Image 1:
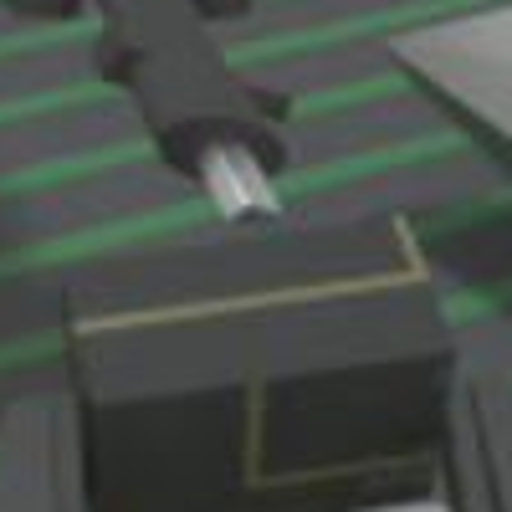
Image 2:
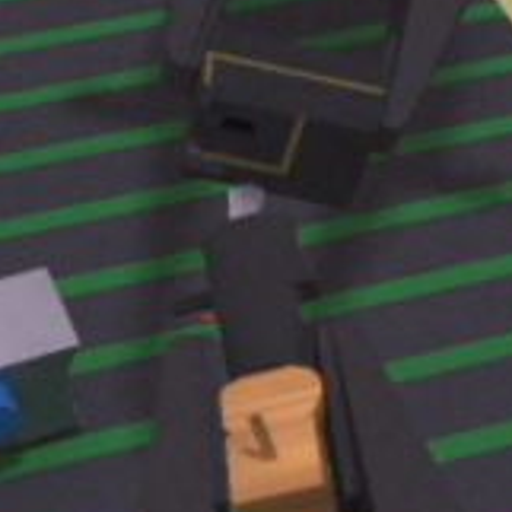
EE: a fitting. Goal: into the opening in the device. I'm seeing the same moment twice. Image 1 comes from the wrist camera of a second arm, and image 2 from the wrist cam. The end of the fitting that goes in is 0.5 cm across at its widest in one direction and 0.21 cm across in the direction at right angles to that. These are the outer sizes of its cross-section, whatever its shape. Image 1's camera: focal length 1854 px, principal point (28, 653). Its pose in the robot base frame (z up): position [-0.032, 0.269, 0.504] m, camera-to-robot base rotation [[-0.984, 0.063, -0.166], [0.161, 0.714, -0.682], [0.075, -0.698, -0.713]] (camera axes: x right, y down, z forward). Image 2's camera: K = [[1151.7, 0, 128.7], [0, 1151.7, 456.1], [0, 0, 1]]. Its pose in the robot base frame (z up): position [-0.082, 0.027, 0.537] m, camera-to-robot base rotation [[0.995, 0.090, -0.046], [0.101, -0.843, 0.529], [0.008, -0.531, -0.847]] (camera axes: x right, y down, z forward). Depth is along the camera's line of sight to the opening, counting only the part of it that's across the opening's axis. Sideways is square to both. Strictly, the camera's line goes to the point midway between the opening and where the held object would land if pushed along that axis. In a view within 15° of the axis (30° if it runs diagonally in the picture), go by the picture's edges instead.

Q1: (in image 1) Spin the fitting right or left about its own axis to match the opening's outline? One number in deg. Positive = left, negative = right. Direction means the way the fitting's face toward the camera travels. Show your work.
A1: Across its tip, its midline runs from (251, 227) to (264, 207)
Matched to the opening, that would run from (257, 227) to (258, 207)
So it's rolled about 30° right
=> 30

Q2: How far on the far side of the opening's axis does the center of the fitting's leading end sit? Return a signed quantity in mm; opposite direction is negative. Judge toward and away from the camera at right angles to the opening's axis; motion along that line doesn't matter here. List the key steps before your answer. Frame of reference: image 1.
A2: Image 1: tip at (258, 217), opening at (312, 264)
Image 2: tip at (242, 191), opening at (238, 126)
Let g be the gap along the axis, d the offset away from image 1's camera, and s the offset to the right in image 1
s ≈ -2.8 mm
In image 1 it looks 5.2 mm out along the axis: 0.7 g - 0.71 d - 0.01 s = 5.2
In image 2 it looks 8.6 mm out along the axis: 0.57 g + 0.72 d - 0.39 s = 8.6
Solving: g = 10.0 mm, d = 2.5 mm
=> 2.5

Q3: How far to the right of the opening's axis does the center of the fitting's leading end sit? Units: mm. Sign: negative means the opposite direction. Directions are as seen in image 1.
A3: -2.8

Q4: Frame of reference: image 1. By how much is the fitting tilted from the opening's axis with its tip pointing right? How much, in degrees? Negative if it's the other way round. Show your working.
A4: Tip at (258, 217)
20 mm back along its center line: (180, 72)
If it were straight, that would be at (207, 68)
The difference has a component of 26.6 px left
At about 11.57 px/mm, that's 26.6 / 11.57 = 2.3 mm
Its tail end leans asin(2.3 / 20) = 7° that way, so its tip points right
=> 7
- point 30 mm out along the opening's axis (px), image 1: (228, 32)
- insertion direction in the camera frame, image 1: [0.15, 0.79, -0.59]
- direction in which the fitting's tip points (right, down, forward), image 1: [0.27, 0.77, -0.58]
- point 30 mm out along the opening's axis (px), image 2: (229, 268)
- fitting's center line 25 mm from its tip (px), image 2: (259, 320)
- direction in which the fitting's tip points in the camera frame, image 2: [-0.02, -0.79, 0.62]
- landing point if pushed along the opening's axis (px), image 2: (245, 148)
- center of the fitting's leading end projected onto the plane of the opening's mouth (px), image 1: (286, 299)

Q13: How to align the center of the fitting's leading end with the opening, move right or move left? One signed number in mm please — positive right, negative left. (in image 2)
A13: -1.2

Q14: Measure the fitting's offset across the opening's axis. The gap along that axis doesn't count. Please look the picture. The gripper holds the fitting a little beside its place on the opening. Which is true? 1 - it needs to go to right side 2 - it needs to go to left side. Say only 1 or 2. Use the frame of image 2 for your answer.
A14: 2
